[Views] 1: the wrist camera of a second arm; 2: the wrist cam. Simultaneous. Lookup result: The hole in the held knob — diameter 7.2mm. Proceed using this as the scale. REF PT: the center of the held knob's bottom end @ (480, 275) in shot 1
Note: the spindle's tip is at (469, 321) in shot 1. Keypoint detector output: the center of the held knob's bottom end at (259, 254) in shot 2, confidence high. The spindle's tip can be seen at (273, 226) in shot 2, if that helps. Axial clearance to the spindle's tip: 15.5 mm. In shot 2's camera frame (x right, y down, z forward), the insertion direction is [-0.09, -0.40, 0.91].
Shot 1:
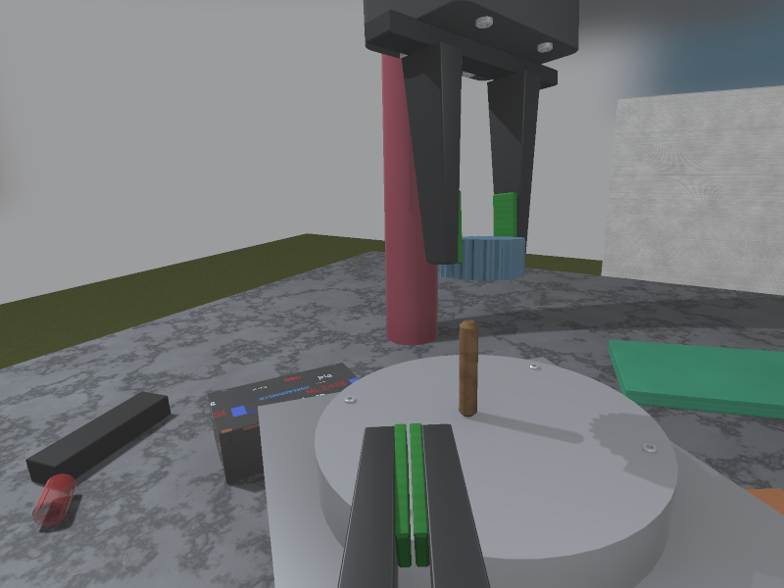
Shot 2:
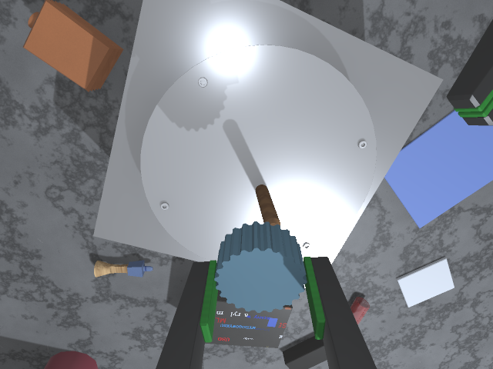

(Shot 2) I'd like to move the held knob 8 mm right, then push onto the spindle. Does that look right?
No. Swing the held knob's back end 7.1° right and 3.7° toward the camera, pivoting on its leading end. Then make that move, and slide it straight on.
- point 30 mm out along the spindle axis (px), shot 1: (470, 239)
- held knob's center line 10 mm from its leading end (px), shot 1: (481, 247)
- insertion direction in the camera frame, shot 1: [0.04, 0.96, 0.29]
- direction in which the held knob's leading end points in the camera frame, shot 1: [0.01, 0.99, 0.16]
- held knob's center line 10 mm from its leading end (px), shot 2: (260, 274)
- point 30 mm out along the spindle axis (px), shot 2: (289, 276)
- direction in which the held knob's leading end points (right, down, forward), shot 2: [0.02, -0.49, 0.87]
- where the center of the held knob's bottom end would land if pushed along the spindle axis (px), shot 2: (254, 231)
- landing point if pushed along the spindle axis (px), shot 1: (480, 315)

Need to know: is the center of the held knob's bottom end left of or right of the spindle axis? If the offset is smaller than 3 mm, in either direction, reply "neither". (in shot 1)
right

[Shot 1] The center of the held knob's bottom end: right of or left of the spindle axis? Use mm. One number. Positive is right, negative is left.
4
